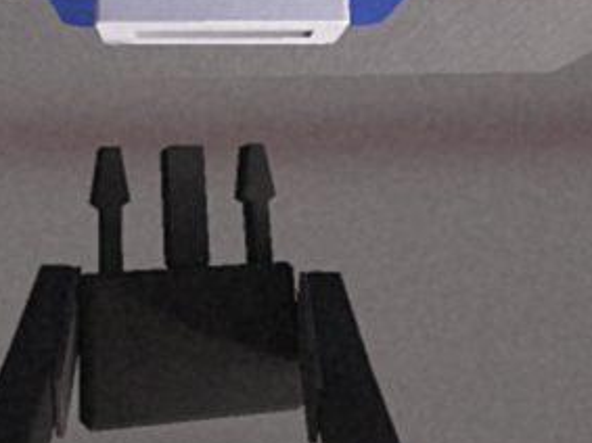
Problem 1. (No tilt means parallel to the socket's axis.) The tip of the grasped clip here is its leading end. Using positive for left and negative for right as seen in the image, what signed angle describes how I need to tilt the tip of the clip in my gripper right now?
-2.6°
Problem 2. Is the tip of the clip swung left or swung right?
It's swung left.
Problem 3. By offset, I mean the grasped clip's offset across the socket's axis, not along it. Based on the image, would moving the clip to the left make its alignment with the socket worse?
Yes
